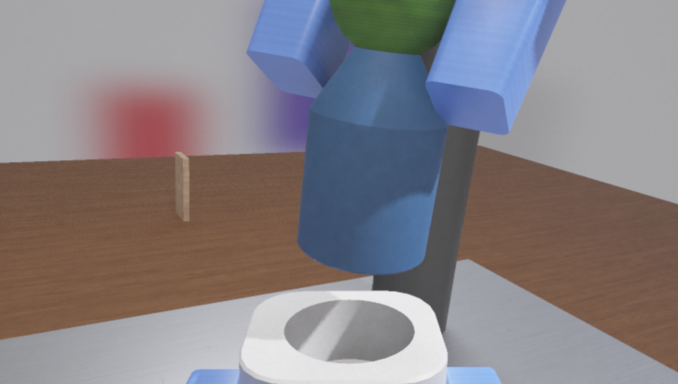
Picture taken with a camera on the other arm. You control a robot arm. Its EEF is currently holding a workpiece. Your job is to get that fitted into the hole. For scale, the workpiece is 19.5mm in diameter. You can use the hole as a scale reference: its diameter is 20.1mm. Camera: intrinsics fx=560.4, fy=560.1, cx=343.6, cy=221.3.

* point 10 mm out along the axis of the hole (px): [349, 267]
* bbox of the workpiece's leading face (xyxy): [300, 225, 420, 274]
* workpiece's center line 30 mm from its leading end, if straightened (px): [361, 41]
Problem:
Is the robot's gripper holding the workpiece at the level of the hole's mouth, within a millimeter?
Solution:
no
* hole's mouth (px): [349, 328]
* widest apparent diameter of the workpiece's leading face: 121 px
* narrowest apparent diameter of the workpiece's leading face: 47 px
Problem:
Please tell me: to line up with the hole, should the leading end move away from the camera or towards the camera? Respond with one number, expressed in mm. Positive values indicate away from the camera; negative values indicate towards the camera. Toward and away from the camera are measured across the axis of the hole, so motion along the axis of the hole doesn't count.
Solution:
-3.3
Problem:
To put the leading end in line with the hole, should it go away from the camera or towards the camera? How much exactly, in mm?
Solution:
towards, 3.3 mm
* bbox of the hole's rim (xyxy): [283, 299, 414, 363]
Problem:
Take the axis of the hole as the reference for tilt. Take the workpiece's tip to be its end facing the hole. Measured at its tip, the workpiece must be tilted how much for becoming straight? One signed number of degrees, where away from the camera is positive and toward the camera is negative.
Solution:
-2°
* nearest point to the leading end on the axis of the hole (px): [349, 255]
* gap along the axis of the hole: 12.0 mm
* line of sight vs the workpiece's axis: 67°
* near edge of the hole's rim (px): [348, 363]
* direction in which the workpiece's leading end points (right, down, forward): [-0.12, 0.93, 0.35]
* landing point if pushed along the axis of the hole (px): [360, 318]
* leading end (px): [360, 247]
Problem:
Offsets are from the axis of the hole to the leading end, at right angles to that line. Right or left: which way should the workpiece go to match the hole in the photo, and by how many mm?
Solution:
Left, 1.7 mm
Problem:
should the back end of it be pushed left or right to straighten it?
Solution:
left
